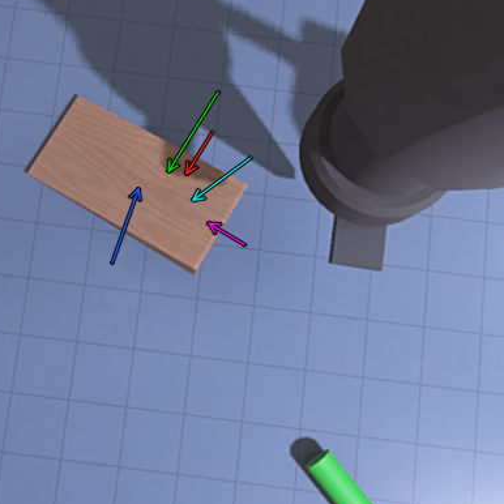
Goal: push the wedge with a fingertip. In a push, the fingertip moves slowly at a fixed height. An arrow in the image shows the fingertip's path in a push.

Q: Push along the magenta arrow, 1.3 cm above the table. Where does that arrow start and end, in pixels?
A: From (244, 244) to (208, 223)

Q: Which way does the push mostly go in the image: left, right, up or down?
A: left

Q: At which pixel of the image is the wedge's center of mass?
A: (157, 194)

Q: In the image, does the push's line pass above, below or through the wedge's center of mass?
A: Through it

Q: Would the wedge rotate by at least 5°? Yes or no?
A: No
